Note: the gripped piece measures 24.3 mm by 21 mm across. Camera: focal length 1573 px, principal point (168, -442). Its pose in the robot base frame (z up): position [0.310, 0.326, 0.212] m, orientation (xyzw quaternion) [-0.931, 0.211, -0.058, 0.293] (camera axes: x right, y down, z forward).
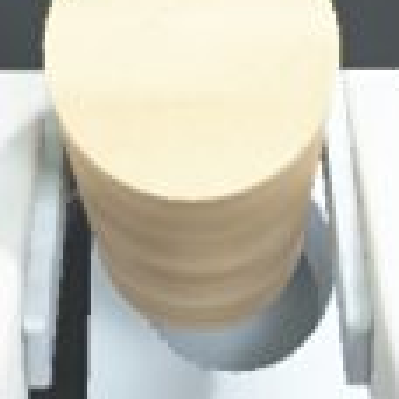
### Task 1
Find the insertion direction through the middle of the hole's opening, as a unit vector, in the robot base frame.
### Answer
[0.00, 0.00, -1.00]
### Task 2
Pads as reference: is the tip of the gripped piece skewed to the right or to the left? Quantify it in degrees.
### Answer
right, 1°
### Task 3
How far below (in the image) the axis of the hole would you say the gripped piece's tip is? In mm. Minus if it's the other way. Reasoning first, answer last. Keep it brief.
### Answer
Tip at (199, 216), hole at (234, 259)
Gap along the axis ≈ 14.1 mm
Pushed straight in, it lands at (199, 246)
Its miss has a component of 13.0 px toward the top of the picture
Scale that way ≈ 10.08 px/mm
Offset = 13.0 / 10.08 = 1.3 mm
Answer: -1.3
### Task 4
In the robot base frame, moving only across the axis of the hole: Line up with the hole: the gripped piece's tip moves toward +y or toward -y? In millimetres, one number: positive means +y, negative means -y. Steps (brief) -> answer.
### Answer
Move to the right ≈ 3.7 mm, along [0.90, -0.43, 0.00]
Move toward the bottom of the picture ≈ 1.3 mm, along [-0.43, -0.90, 0.00]
y: 3.7 × -0.43 + 1.3 × -0.9 = -2.8 mm
Answer: -2.8
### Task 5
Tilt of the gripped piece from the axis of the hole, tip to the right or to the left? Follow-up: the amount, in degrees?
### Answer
right, 1°
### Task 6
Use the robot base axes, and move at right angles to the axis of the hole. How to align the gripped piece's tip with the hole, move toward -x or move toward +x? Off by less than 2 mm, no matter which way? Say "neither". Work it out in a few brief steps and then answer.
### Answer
Move to the right ≈ 3.7 mm, along [0.90, -0.43, 0.00]
Move toward the bottom of the picture ≈ 1.3 mm, along [-0.43, -0.90, 0.00]
x: 3.7 × 0.9 + 1.3 × -0.43 = 2.8 mm
Answer: +x
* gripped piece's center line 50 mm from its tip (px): (192, 61)
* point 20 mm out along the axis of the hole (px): (238, 216)
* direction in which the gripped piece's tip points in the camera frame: [0.03, 0.57, 0.82]
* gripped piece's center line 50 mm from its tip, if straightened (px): (199, 62)
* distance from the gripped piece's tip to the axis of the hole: 3.9 mm
